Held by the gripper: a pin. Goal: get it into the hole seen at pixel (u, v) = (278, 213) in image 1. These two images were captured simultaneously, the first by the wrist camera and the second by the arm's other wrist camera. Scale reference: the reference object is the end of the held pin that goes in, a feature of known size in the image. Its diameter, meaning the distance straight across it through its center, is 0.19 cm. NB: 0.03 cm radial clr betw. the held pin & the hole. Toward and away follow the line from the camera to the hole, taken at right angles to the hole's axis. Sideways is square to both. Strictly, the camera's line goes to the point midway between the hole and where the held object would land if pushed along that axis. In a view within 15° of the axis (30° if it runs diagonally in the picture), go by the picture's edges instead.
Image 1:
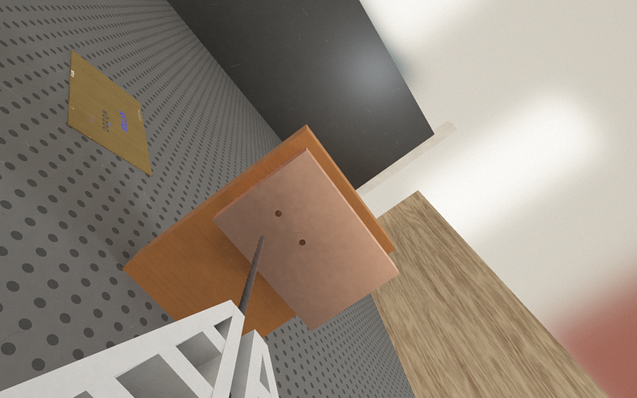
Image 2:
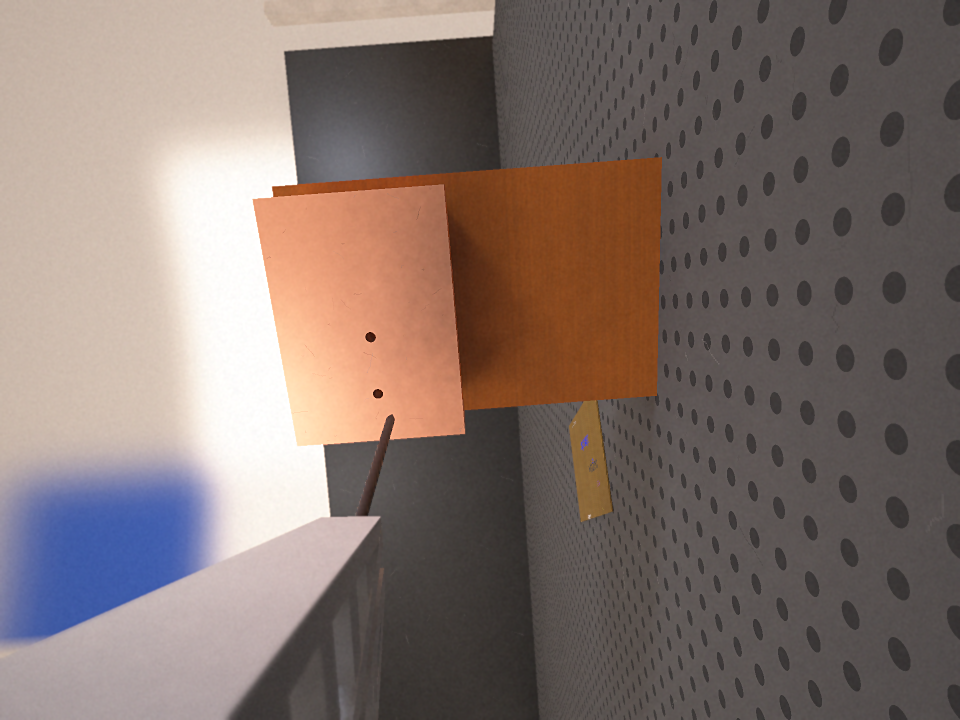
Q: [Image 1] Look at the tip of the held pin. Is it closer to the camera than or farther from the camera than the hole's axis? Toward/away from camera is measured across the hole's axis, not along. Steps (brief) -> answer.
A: Image 1: tip at (263,234), hole at (278,213)
Image 2: tip at (392,414), hole at (378,393)
Let g be the gap along the axis, d the offset away from image 1's camera, and s the offset to the right in image 1
s ≈ -3.6 mm
In image 1 it looks 7.6 mm out along the axis: 0.34 g + 0.94 d + 0.04 s = 7.6
In image 2 it looks 3.0 mm out along the axis: 0.37 g - 0.87 d - 0.32 s = 3.0
Solving: g = 13.2 mm, d = 3.5 mm
So: farther
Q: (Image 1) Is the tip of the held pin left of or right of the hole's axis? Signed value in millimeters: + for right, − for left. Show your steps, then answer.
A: Tip at (263,234), hole at (278,213)
Gap along the axis ≈ 12.9 mm
Pushed straight in, it lands at (266,220)
Its miss has a component of 10.1 px left
Scale that way ≈ 2.82 px/mm
Offset = 10.1 / 2.82 = 3.6 mm
So: -3.6
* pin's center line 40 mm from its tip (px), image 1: (243,303)
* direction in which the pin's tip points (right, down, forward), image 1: [-0.03, -0.30, 0.95]
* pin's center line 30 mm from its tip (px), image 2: (371,483)
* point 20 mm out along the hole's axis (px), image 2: (363,427)
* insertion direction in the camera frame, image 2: [-0.02, -0.29, 0.96]
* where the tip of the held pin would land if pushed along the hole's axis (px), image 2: (398,394)
